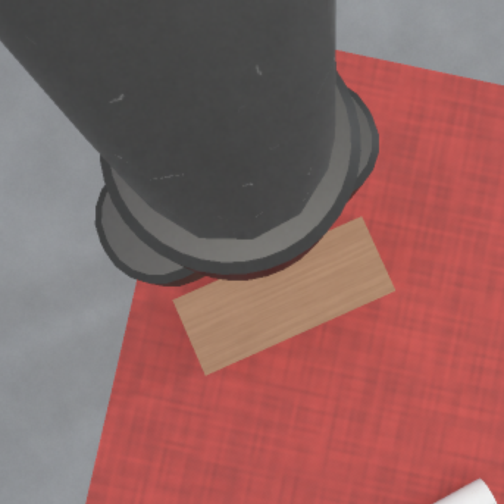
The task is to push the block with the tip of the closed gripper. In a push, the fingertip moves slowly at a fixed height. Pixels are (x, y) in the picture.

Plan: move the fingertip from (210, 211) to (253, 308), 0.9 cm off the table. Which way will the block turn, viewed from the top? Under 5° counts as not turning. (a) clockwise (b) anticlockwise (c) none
b
